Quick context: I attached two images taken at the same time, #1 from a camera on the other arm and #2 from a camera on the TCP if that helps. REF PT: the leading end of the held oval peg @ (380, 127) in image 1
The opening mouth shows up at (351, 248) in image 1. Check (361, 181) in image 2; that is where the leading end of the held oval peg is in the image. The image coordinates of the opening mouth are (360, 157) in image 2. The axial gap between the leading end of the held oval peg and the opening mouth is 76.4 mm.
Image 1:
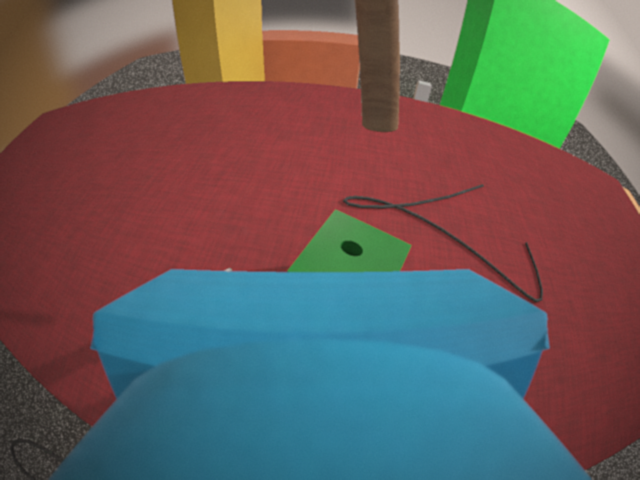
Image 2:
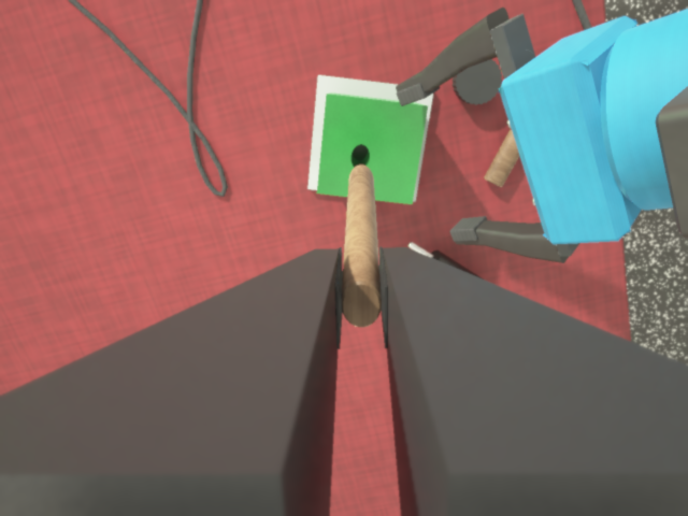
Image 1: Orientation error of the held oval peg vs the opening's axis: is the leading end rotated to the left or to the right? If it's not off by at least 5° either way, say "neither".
Right
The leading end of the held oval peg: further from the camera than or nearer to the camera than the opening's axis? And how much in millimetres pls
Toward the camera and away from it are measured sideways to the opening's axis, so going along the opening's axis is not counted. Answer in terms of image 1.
0.2 mm nearer
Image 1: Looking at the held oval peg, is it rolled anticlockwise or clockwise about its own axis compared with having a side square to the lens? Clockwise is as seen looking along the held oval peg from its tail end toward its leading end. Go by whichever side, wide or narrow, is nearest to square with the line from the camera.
Clockwise
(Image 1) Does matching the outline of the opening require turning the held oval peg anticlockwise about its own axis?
No
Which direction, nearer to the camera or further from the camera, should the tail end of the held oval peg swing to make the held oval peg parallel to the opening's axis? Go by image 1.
Nearer
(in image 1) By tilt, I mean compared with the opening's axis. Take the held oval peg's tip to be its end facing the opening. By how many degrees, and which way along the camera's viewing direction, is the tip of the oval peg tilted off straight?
2° toward the camera
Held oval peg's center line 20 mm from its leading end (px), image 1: (379, 75)
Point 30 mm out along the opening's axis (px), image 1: (360, 211)
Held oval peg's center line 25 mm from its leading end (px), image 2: (361, 205)
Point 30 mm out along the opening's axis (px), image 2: (360, 165)
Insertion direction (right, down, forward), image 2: [0.03, -0.33, 0.94]
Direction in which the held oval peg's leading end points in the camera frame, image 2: [0.03, -0.49, 0.87]
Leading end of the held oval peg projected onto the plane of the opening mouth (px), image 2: (360, 155)
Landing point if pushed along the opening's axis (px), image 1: (352, 248)
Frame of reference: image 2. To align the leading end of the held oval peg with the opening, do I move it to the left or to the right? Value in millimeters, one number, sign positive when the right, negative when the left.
-0.1
